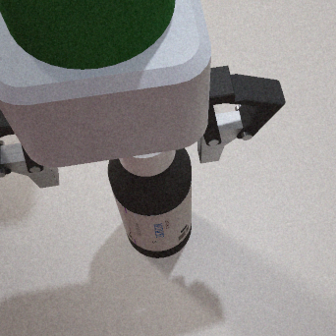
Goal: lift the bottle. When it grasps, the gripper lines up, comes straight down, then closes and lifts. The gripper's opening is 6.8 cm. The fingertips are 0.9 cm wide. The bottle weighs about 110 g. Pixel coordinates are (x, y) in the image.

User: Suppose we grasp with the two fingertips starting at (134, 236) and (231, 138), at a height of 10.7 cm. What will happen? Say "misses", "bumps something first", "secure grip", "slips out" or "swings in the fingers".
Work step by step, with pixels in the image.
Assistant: Way in: clear.
Between the pads: nothing. They close 0.8 cm to the side of it.
Answer: misses
